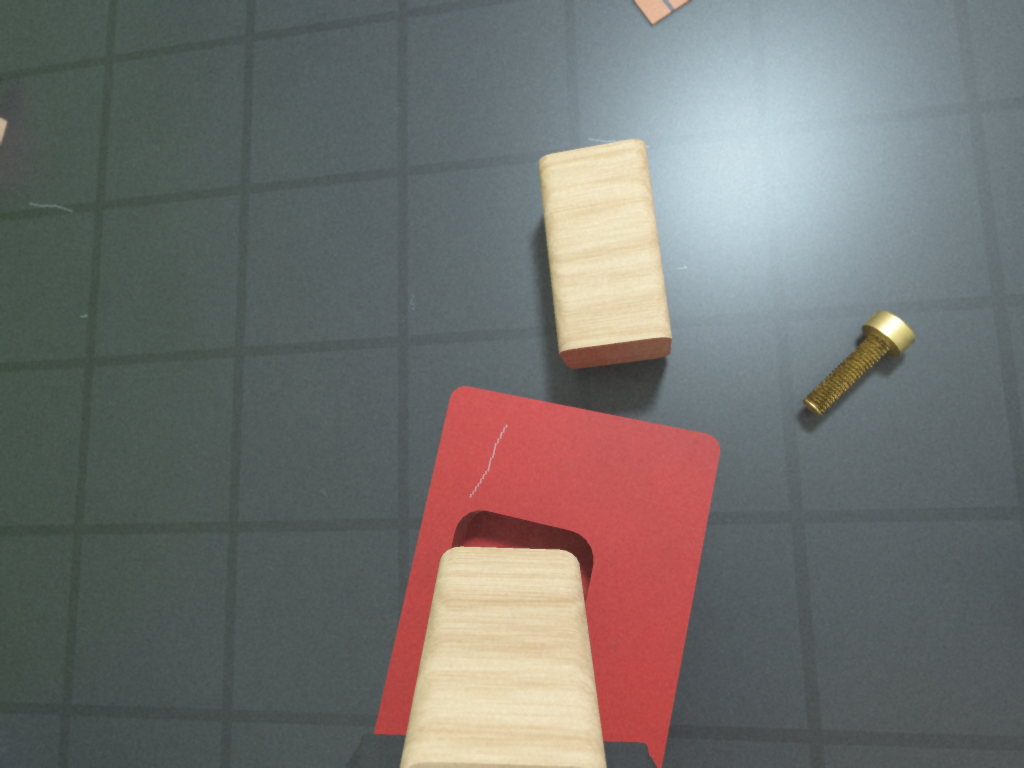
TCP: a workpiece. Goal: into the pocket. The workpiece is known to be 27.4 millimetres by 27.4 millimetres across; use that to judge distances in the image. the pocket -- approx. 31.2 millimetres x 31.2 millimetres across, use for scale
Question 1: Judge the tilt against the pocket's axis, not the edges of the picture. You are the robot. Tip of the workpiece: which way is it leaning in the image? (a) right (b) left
b
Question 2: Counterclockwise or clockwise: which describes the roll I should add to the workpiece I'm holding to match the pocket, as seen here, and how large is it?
Clockwise, 8°.
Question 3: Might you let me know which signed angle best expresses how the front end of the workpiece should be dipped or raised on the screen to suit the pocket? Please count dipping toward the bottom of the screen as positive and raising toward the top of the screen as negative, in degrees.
+28°
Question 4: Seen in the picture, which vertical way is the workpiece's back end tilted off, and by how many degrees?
Down, 28°
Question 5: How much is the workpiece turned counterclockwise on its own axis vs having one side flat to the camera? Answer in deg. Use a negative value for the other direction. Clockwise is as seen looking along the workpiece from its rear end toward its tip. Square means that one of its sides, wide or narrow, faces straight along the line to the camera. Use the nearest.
0
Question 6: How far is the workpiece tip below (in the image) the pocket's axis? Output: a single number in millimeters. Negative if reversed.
1.4
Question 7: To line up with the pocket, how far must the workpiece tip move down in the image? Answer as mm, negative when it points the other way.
-1.4
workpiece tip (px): (508, 607)
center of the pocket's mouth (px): (513, 592)
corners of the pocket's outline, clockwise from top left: (460, 504), (598, 537), (569, 685), (429, 646)
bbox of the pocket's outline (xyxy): [429, 504, 598, 685]
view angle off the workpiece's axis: 36 deg
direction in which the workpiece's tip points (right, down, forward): [0.01, -0.33, 0.95]
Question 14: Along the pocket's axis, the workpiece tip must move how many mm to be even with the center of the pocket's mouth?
Can't tell exactly from nearly end-on: roughly 3 to 20 mm. A look from the side would help.
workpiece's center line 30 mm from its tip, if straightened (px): (471, 638)
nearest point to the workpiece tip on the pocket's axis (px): (501, 600)
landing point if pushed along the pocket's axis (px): (519, 599)
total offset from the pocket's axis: 1.9 mm
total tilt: 29 deg
